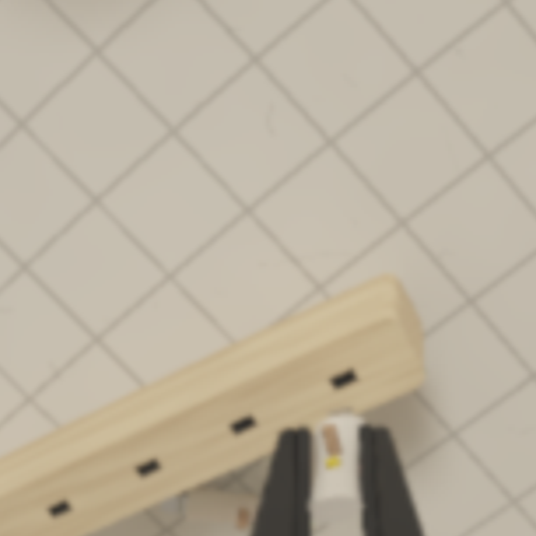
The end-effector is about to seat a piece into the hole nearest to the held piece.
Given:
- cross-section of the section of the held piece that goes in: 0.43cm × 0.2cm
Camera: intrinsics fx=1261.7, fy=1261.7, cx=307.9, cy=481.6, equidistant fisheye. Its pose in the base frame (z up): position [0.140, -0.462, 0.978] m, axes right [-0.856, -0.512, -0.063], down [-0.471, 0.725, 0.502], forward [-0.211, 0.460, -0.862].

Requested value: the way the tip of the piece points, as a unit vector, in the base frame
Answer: [0.00, 0.01, -1.00]
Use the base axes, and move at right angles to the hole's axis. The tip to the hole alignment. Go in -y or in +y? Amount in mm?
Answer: -y, 1.3 mm
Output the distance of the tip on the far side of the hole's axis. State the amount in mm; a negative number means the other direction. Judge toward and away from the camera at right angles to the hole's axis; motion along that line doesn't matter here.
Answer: 1.6
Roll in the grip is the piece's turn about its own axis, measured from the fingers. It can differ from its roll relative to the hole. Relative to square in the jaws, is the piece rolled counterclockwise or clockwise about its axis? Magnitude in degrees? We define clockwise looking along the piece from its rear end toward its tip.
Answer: Can't tell exactly from this view: probably between 16° clockwise and 22° counterclockwise. I'd look again from closer, or from another side.
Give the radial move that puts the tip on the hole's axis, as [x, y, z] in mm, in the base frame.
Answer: [0.8, -1.3, 0.0]
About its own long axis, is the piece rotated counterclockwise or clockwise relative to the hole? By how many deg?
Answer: Can't tell exactly from this view: somewhere between 28° clockwise and 10° counterclockwise. I'd look again from closer, or from another side.
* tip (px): (341, 413)
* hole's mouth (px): (343, 379)
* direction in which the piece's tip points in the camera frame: [0.06, -0.49, 0.87]
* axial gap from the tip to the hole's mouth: 10.2 mm
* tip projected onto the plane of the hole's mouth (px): (343, 387)
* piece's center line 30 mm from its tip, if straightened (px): (333, 503)
